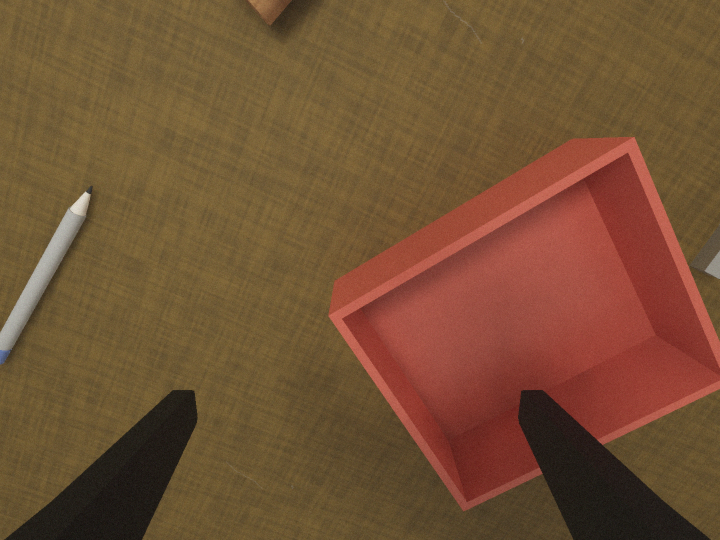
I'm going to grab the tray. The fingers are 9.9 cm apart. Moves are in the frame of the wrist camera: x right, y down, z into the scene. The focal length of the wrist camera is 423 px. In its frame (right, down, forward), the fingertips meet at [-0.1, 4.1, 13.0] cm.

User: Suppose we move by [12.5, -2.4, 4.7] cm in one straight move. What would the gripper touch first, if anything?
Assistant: Nothing

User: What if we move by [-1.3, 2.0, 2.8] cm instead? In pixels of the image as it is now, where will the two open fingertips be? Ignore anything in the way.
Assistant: [190, 434] and [456, 434]

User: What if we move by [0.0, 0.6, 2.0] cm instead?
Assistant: [217, 403] and [498, 403]

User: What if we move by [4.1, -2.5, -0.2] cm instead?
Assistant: [329, 322] and [656, 323]

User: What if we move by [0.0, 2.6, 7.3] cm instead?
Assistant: [255, 410] and [462, 409]

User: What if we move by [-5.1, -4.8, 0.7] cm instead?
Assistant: [45, 247] and [353, 247]

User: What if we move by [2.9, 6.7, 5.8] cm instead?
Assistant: [312, 513] and [535, 513]

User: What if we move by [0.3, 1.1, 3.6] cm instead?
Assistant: [238, 404] and [492, 404]
